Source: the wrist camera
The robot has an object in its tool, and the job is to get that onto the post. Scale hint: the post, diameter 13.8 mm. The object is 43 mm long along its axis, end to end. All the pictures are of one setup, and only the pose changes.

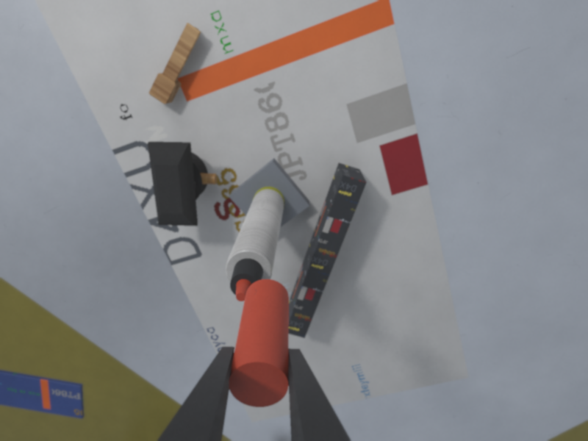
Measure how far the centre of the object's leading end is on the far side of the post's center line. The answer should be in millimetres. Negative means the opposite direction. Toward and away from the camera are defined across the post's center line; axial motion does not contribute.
-7.6

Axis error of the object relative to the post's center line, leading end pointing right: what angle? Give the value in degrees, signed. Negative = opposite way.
-3

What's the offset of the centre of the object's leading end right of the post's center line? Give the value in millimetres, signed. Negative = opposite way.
+10.1

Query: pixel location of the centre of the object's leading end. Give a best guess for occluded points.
(267, 297)

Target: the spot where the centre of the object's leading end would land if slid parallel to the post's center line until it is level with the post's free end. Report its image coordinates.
(268, 287)

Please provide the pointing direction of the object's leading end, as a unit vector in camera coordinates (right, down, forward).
[0.00, -0.38, 0.93]

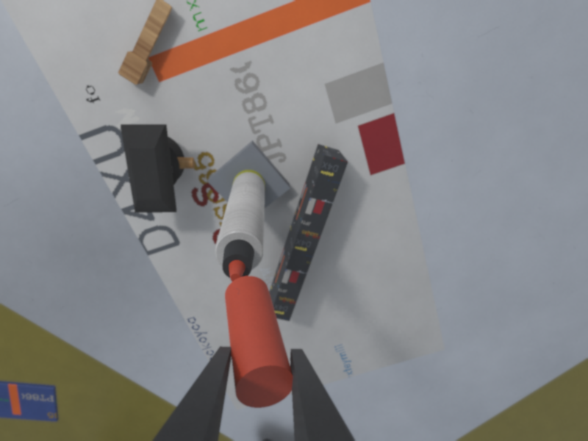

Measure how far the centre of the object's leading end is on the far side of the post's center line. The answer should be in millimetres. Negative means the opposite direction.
+0.9

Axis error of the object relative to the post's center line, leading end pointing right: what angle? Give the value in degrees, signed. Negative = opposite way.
-10

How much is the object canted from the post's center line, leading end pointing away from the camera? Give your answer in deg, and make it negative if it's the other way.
-2

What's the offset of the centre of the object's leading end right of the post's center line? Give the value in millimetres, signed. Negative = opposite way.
+5.1

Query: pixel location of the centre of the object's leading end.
(246, 293)

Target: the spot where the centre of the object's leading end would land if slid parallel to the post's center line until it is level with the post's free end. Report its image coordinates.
(247, 281)

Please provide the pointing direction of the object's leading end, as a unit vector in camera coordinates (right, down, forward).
[-0.22, -0.44, 0.87]

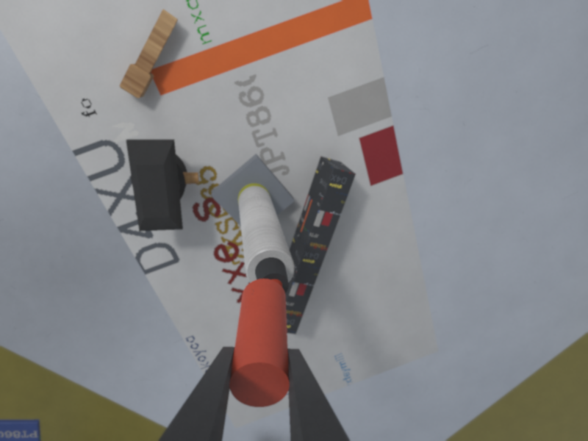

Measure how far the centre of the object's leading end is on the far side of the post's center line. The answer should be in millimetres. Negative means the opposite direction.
-2.5

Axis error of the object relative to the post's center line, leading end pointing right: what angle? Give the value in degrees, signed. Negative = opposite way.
+7

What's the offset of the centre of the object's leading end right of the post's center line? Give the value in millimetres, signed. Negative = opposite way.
-4.7

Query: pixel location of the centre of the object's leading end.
(263, 296)

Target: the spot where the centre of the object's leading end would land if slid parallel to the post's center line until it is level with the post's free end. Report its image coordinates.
(263, 295)

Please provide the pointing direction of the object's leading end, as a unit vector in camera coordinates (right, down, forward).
[-0.03, -0.39, 0.92]

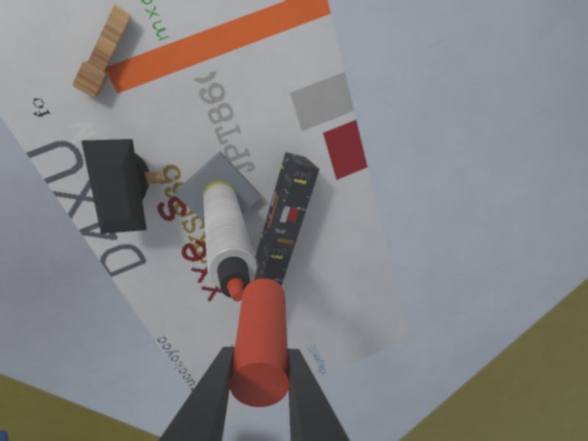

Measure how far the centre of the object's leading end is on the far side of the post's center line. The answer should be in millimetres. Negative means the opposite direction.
-0.4

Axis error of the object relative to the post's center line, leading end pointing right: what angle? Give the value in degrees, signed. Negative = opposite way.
+11

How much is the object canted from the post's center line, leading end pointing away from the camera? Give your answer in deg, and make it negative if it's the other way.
+3

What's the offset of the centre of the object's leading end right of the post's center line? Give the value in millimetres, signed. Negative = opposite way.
+9.9

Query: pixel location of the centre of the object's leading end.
(263, 296)

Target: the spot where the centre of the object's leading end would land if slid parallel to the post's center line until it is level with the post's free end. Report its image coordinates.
(261, 290)

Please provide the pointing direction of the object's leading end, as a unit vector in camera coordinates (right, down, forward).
[-0.03, -0.39, 0.92]
